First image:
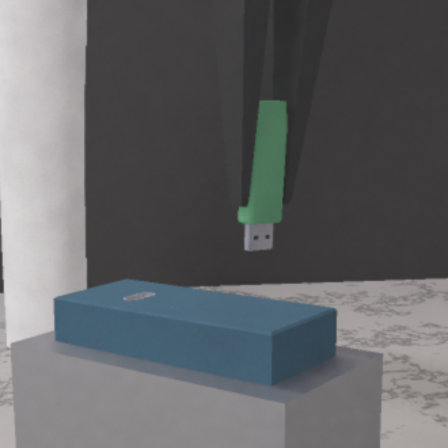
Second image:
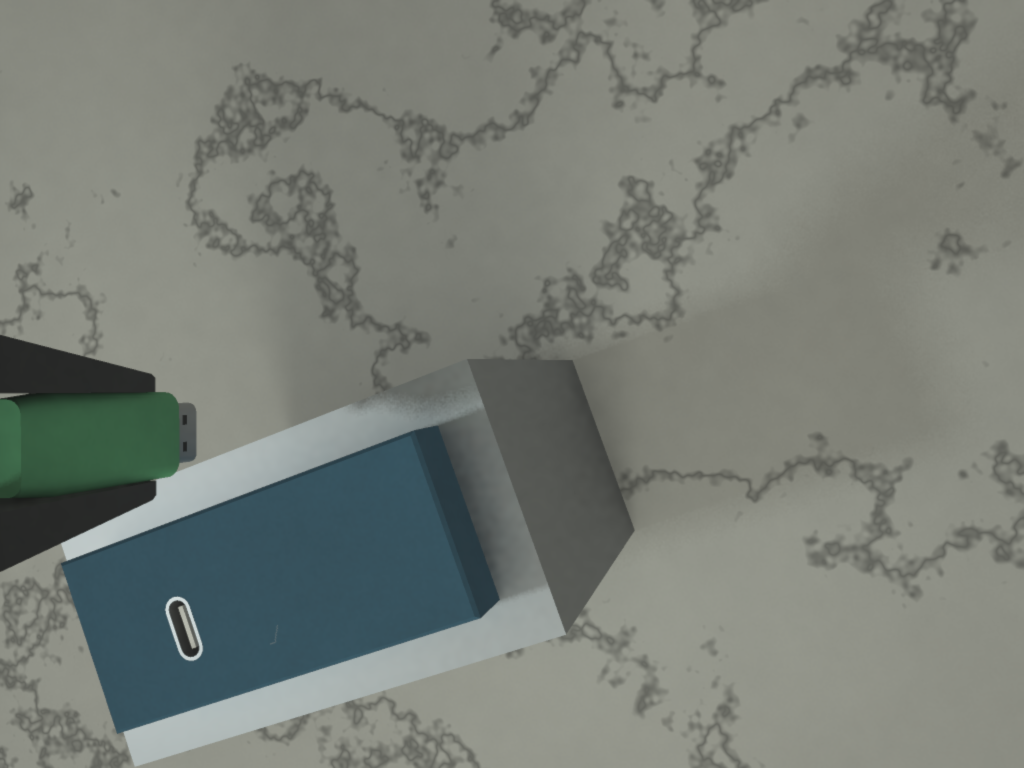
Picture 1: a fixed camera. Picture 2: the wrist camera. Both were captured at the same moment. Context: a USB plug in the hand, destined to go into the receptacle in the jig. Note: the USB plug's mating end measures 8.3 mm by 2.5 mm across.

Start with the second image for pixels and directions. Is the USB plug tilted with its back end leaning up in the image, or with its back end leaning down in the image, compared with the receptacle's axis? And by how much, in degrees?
1° up

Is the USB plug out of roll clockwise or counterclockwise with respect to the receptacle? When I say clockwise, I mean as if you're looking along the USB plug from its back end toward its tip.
clockwise

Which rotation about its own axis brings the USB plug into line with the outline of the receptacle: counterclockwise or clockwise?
counterclockwise

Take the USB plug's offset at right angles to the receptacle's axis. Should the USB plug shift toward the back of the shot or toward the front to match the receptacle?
Toward the back

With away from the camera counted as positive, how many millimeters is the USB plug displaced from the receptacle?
-16.4 mm

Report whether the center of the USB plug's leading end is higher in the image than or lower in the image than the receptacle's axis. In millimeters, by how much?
27.2 mm higher

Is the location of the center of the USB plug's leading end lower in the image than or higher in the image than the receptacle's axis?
higher

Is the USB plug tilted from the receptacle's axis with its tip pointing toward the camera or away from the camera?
away

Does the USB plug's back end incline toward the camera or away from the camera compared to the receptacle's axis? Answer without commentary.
toward

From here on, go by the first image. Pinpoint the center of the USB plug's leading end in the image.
x=258, y=249

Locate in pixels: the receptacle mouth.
x=139, y=296

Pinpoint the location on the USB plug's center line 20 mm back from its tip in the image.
x=262, y=170

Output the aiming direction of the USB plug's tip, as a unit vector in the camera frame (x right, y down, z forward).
[-0.02, 0.97, 0.24]

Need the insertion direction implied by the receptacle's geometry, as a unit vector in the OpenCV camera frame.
[0.02, 0.98, 0.21]

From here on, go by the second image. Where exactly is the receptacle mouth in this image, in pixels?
x=184, y=628

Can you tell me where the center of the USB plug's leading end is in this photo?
x=189, y=432

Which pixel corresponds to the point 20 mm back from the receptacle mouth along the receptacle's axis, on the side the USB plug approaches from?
x=97, y=669

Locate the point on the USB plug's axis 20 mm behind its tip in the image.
x=101, y=439

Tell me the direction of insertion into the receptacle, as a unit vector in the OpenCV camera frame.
[0.24, -0.03, 0.97]

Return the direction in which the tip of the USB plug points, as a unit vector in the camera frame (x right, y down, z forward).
[0.19, 0.00, 0.98]

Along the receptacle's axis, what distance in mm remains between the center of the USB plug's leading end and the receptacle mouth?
9.7 mm

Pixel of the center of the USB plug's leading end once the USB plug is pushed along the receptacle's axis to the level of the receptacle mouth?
x=225, y=427

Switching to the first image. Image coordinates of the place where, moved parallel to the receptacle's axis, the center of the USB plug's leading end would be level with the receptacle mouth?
x=257, y=286
